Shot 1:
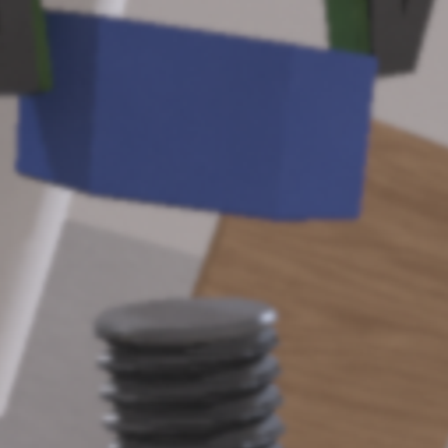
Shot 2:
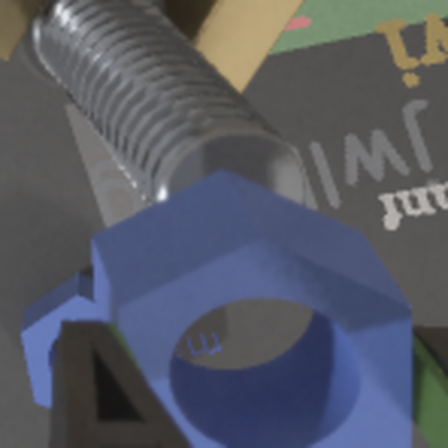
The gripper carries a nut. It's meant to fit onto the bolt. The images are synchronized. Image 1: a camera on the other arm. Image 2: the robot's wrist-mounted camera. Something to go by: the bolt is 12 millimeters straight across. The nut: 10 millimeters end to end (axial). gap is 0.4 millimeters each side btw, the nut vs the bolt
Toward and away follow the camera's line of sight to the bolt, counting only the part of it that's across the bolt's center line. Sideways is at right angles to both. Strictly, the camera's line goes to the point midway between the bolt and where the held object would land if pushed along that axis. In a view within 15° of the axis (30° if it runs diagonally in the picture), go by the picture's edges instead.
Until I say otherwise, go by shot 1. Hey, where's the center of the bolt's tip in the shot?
(185, 311)

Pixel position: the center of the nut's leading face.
(189, 199)

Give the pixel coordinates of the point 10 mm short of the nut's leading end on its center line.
(202, 35)

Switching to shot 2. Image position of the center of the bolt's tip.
(233, 194)

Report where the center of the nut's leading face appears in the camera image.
(225, 296)

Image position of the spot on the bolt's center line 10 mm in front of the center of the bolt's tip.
(294, 266)

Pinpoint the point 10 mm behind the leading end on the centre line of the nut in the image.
(263, 375)

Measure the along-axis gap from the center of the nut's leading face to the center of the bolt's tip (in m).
0.006 m

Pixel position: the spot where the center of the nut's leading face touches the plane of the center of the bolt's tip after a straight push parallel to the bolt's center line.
(191, 251)

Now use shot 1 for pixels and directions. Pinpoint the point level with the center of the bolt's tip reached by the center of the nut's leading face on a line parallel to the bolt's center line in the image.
(197, 296)

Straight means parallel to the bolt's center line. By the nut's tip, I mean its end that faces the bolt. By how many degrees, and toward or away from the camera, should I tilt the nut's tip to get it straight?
2 degrees, away from the camera.

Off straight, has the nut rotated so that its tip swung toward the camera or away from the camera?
Toward the camera

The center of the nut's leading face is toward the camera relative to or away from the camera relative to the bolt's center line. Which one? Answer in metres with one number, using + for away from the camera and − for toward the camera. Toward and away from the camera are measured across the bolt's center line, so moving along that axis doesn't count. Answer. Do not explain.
0.006

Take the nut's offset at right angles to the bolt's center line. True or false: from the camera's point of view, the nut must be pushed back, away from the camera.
False

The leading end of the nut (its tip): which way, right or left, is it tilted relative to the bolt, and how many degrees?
Left, 9°

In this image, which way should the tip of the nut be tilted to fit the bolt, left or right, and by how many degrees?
Right, 9 degrees

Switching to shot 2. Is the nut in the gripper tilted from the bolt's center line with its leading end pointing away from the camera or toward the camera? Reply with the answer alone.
away

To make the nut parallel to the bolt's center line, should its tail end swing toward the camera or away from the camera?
away
